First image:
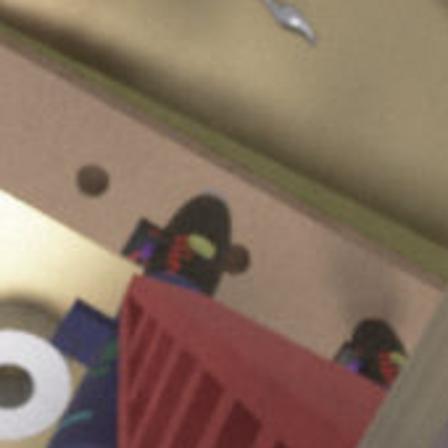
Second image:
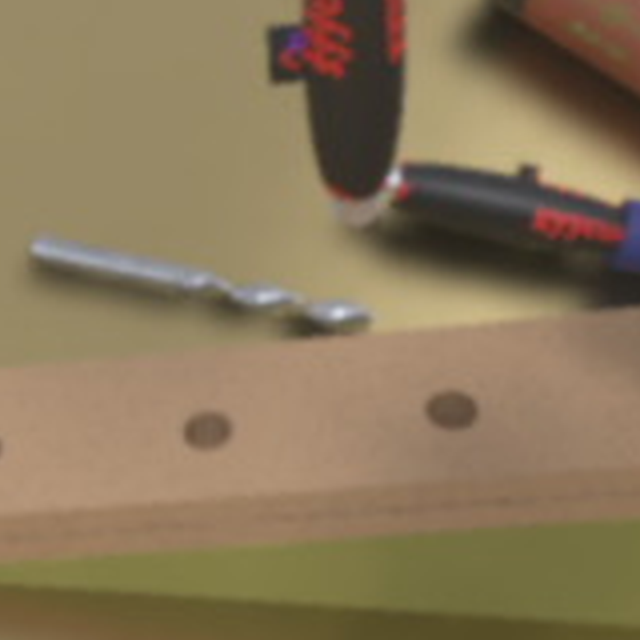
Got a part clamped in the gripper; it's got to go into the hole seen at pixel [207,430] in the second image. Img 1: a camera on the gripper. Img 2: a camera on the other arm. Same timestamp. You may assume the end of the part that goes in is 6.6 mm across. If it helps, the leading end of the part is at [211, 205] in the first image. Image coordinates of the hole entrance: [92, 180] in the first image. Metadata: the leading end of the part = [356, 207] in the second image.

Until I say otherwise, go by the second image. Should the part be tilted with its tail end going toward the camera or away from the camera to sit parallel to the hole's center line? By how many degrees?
Away, 7°

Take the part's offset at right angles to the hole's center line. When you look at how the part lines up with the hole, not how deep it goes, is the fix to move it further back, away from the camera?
No

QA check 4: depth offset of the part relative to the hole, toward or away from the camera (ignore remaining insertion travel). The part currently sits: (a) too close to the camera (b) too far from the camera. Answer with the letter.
b

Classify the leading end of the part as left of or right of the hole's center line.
Right

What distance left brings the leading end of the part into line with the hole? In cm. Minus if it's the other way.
2.22

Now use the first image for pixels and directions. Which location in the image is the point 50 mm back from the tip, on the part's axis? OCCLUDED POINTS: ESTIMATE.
[162, 322]

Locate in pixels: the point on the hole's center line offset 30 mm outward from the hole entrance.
[64, 216]

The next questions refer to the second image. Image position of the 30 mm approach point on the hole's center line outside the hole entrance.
[188, 291]

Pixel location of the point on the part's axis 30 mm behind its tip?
[353, 46]

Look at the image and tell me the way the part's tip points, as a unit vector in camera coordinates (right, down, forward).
[0.23, 0.49, 0.84]

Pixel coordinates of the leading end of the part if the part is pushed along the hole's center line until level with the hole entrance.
[356, 339]

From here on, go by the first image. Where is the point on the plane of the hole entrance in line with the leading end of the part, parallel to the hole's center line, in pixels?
[220, 173]

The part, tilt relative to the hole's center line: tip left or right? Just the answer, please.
Right

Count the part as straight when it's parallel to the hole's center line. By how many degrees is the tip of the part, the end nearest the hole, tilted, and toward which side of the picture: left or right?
4° to the right

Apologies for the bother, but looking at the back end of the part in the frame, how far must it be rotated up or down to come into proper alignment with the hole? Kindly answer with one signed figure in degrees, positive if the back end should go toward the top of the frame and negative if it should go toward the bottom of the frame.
+6°

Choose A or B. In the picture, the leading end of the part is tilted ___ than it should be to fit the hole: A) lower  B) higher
B
